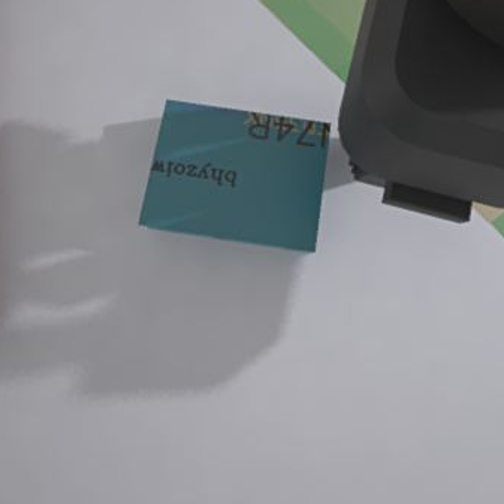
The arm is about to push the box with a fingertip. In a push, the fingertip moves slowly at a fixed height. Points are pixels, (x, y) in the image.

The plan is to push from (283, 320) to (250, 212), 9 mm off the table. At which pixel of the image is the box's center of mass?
(239, 177)

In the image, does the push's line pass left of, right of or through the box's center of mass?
Through it

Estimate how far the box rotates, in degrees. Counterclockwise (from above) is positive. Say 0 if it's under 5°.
0
